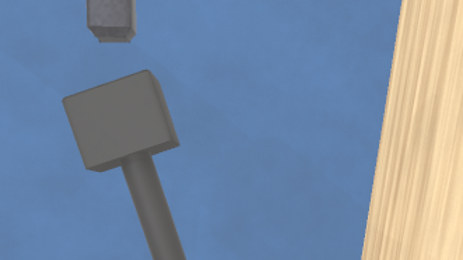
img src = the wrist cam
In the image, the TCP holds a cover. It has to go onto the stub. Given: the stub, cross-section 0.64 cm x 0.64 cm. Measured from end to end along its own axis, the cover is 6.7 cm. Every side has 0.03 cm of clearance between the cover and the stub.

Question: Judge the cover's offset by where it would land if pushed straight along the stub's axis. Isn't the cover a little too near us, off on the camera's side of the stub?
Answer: Yes
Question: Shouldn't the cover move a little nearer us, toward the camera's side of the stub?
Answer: No
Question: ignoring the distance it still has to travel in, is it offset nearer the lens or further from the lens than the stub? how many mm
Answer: nearer the lens, 2.4 mm
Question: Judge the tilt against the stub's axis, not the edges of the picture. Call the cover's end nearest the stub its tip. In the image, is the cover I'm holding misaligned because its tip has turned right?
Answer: No
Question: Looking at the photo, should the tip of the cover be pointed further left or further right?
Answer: It should be pointed further right.
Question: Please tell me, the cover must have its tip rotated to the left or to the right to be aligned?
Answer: To the right.
